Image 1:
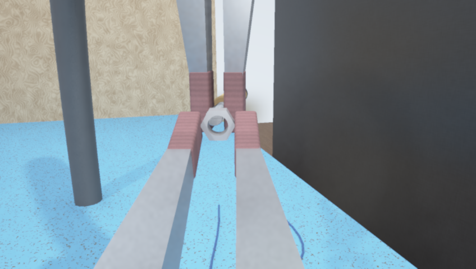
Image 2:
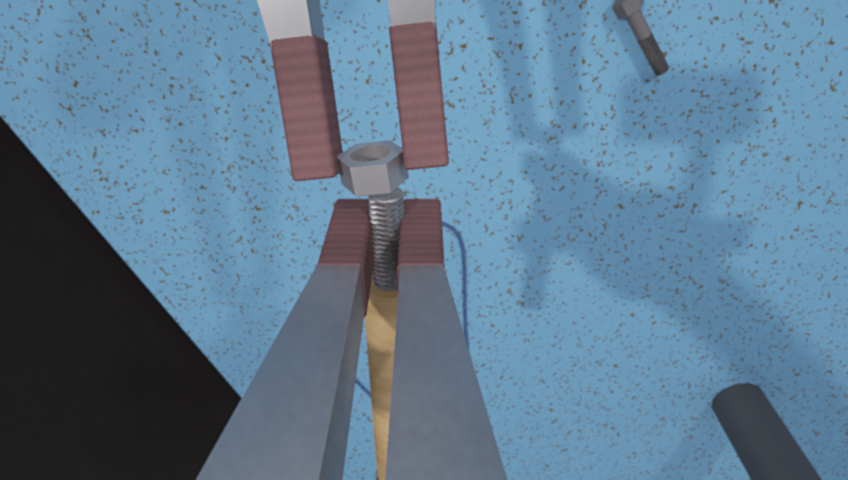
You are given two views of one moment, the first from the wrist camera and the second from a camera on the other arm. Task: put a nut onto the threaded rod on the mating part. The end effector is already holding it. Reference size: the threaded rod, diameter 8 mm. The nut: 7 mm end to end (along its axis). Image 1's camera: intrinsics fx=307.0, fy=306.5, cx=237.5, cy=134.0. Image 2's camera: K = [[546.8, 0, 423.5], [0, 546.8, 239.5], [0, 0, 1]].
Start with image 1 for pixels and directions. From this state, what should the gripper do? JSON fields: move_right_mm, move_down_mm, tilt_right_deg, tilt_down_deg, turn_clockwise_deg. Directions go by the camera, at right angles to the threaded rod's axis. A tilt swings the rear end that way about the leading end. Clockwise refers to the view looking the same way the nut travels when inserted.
{"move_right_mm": -2.3, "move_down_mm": -1.8, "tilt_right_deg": -6, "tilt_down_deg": -2, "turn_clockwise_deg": 0}
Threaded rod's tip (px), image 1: (214, 117)
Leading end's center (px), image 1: (218, 122)
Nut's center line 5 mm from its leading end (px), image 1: (217, 124)
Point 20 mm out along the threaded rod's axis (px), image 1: (204, 126)
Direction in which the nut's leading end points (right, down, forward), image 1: [0.00, -0.26, 0.97]
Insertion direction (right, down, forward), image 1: [0.11, -0.23, 0.97]
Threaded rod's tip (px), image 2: (385, 192)
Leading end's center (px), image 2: (375, 182)
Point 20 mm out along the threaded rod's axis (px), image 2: (381, 102)
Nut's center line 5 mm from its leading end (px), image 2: (371, 161)
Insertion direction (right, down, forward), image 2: [0.00, 0.83, 0.55]
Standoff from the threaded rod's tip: 1.6 mm
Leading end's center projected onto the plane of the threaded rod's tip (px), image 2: (375, 188)
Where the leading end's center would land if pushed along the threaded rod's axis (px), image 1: (219, 121)
